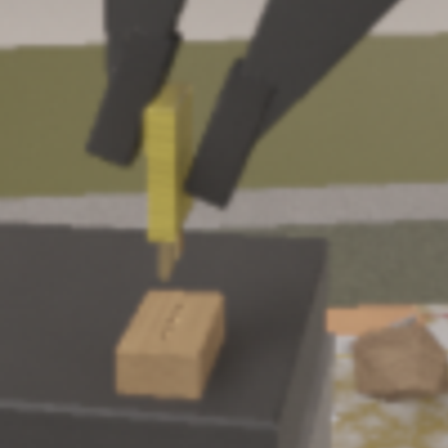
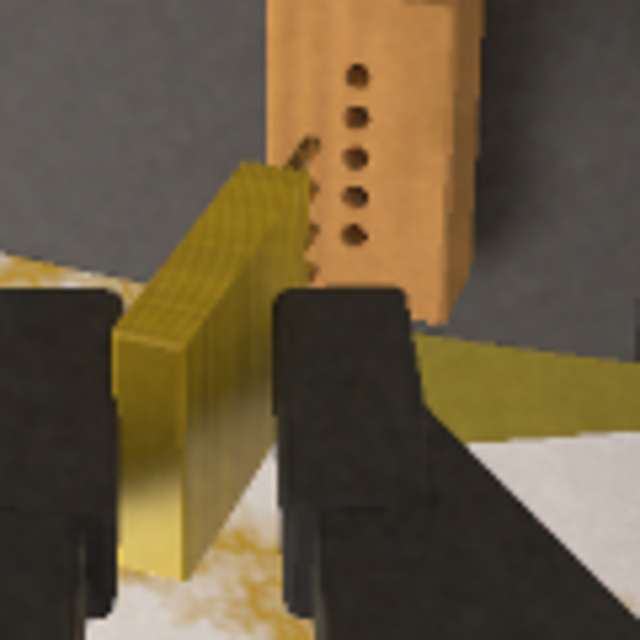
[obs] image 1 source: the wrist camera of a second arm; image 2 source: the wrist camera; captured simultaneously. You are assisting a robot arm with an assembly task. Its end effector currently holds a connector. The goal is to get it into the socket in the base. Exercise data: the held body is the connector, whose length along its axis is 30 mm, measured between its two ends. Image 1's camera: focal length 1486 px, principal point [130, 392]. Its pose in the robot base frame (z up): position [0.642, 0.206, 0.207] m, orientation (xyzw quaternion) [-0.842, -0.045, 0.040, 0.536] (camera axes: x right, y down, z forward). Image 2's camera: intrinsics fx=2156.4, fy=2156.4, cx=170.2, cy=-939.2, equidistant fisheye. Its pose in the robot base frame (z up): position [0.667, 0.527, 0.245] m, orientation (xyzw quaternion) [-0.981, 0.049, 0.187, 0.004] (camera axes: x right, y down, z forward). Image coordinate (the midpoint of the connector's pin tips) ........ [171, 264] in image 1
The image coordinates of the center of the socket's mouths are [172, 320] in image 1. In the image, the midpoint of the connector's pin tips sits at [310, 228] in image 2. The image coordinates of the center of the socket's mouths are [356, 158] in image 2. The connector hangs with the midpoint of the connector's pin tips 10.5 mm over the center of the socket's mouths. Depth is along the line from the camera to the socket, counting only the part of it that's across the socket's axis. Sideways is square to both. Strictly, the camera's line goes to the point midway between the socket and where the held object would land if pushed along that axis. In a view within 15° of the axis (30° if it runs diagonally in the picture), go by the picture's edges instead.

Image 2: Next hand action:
It's lined up and straight, so push it straight in.

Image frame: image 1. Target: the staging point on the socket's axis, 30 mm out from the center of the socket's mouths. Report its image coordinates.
[171, 155]

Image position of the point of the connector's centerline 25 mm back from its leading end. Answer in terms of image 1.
[170, 123]

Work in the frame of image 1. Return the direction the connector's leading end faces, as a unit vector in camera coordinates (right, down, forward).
[0.02, 0.91, 0.42]

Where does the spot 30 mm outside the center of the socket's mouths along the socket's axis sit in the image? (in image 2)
[212, 374]

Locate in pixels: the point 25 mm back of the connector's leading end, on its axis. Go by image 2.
[177, 422]

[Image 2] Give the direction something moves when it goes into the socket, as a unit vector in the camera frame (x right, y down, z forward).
[0.37, -0.01, 0.93]

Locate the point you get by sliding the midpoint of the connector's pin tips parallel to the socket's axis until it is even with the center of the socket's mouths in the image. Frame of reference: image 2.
[354, 160]

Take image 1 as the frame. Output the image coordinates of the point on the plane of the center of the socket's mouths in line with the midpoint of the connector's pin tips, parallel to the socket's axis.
[172, 320]
